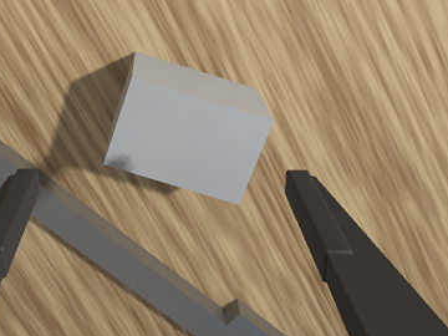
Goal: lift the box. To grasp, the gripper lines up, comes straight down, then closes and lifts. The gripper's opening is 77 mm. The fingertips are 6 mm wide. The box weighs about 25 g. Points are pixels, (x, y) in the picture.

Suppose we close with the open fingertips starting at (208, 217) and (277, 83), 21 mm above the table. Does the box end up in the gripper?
Yes
